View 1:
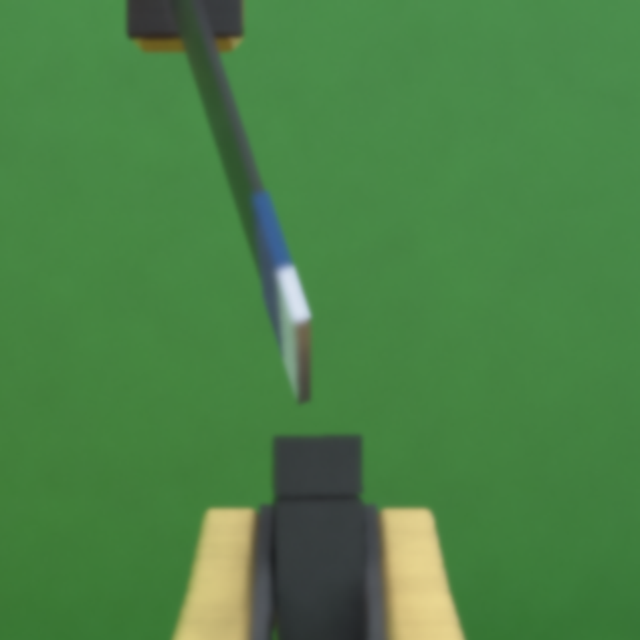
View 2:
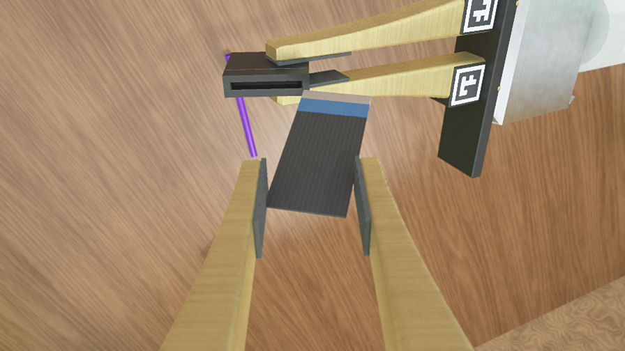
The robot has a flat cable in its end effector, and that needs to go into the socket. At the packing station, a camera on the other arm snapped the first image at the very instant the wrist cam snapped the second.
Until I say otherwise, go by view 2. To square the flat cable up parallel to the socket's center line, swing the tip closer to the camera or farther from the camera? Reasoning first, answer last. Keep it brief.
Tip at [337, 94]
30 mm back along its center line: [318, 163]
If it were straight, that would be at [343, 138]
The difference has a component of 28.3 px farther from the camera
At about 3.33 px/mm, that's 28.3 / 3.33 = 8.5 mm
Its back end leans asin(8.5 / 30) = 16° that way, so its tip points closer to the camera
Answer: Farther
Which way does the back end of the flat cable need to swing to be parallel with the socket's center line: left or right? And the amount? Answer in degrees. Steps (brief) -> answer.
Tip at [337, 94]
30 mm back along its center line: [318, 163]
If it were straight, that would be at [343, 138]
The difference has a component of 24.1 px left
At about 3.78 px/mm, that's 24.1 / 3.78 = 6.4 mm
Its back end leans asin(6.4 / 30) = 12° that way, so its tip points right
Answer: Right, 12°
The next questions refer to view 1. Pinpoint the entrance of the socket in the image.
[312, 440]
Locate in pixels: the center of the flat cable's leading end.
[303, 365]
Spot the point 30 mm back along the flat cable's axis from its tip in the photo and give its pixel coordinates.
[192, 27]
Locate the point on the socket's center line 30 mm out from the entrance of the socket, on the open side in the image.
[305, 114]
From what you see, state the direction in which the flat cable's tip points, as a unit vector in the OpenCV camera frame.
[0.30, 0.93, -0.19]
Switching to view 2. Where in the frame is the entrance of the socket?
[266, 85]
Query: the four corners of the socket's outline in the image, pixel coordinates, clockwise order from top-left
[230, 83], [301, 81], [301, 88], [231, 90]
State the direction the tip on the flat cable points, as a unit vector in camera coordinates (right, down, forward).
[0.21, -0.73, 0.65]
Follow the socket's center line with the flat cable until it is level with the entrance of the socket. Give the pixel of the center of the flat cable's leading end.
[336, 88]
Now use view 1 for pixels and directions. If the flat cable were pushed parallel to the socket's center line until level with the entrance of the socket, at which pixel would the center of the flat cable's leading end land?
[305, 432]
